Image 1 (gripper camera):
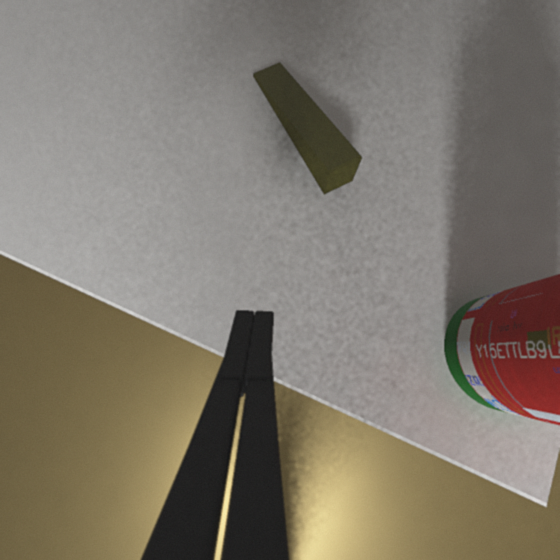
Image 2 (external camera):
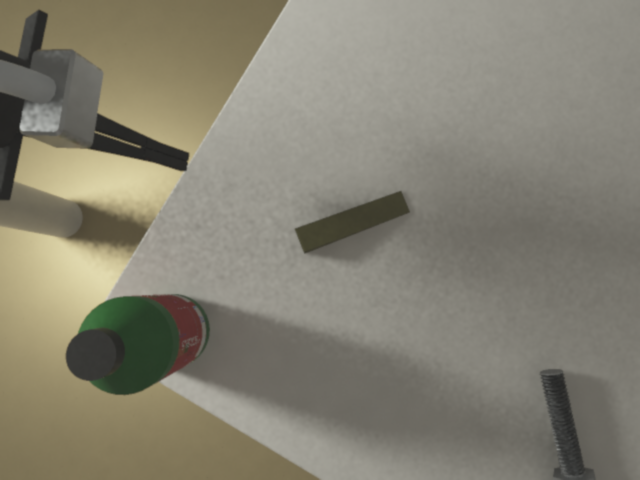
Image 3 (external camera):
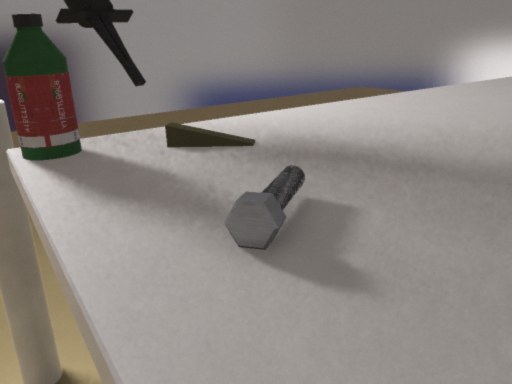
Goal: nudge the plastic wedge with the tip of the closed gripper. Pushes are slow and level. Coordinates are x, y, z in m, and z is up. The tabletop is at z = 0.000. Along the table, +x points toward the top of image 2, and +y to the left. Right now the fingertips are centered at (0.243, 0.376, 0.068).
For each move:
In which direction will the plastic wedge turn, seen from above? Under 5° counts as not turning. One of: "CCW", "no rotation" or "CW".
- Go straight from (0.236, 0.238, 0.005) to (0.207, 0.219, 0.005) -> CW
